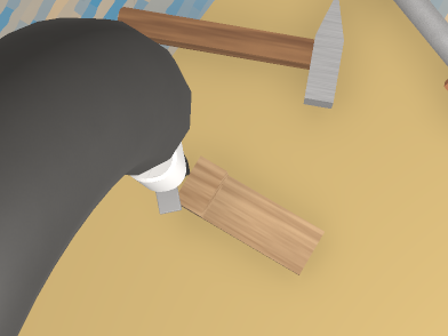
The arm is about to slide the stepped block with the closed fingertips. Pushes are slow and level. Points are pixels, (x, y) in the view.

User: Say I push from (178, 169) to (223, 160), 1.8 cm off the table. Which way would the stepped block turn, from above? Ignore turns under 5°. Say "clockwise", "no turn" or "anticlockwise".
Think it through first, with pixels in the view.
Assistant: In the view, it goes mostly right.
The center of mass is at (238, 210).
The push's line passes above the center of mass.
Pushing right, above the center of mass, turns it clockwise.
Answer: clockwise
